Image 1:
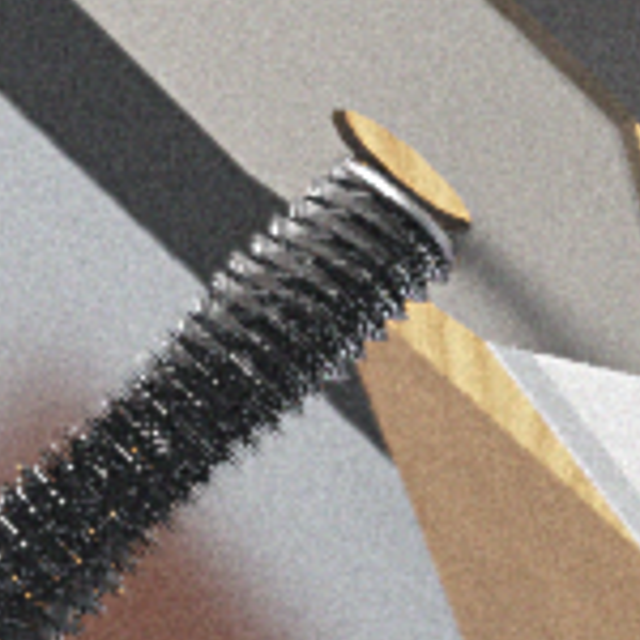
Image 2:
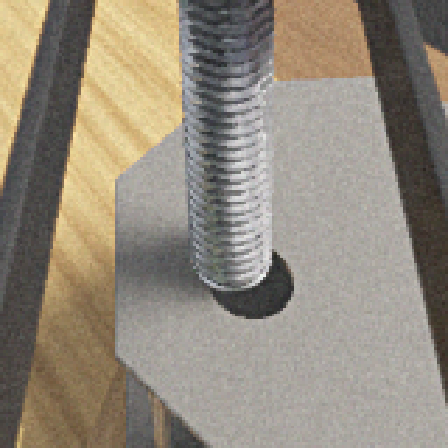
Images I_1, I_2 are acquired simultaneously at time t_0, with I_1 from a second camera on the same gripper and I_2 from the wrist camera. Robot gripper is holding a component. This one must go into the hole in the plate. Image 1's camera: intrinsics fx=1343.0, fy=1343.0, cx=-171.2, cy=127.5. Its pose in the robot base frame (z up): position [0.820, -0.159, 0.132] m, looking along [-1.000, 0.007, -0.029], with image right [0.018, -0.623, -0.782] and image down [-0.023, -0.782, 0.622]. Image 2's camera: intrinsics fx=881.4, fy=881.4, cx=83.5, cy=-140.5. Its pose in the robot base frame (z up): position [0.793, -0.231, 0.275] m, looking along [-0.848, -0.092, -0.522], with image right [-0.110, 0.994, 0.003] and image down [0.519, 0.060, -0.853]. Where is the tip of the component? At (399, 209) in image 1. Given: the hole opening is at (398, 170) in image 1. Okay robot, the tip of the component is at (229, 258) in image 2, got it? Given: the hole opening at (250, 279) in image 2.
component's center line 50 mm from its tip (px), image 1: (107, 492)
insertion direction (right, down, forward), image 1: [0.72, -0.70, 0.00]
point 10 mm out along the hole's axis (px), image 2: (250, 252)
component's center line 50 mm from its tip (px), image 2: (227, 108)
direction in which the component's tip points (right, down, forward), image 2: [0.09, 0.87, 0.48]
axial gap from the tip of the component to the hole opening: 2.1 mm
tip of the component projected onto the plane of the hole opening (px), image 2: (229, 263)
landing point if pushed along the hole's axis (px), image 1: (412, 197)
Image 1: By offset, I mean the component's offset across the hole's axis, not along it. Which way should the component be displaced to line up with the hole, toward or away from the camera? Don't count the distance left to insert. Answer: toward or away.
toward
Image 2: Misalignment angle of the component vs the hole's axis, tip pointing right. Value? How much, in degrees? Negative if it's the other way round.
0
